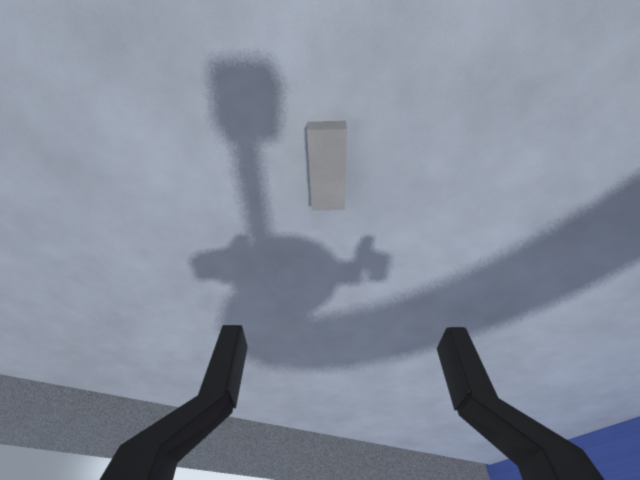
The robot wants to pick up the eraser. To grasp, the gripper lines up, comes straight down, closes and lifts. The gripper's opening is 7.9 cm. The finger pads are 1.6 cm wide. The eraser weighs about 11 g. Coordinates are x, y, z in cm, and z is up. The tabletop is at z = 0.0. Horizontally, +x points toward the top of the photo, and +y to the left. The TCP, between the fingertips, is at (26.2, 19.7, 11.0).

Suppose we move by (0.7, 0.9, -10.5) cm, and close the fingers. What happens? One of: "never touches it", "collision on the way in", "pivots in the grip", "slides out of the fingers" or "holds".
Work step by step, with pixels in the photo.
Open fingertips: (259, 182) and (384, 184)
Their height above the table: 0.5 cm
Way in: clear.
The fingers overlap it by 0.7 cm from their tips.
Width at the pads: 2.1 cm
Once gripped, the pads press on it head-on.
Weight: about 11 g
Center of mass: (327, 168), 1.1 cm horizontally from the middle of where it's gripped
The pads can hold that.
Answer: holds

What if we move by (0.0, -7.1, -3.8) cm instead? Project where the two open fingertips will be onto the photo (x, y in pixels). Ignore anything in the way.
(403, 267) and (564, 269)

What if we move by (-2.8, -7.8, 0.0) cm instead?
(423, 370) and (595, 371)
